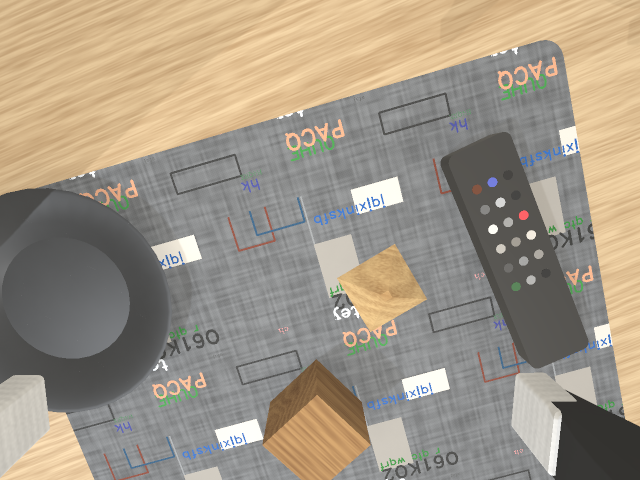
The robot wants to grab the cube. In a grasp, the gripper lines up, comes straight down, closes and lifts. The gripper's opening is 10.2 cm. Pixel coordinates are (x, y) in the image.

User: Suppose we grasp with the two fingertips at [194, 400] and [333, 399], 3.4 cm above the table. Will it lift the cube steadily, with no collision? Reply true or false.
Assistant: false
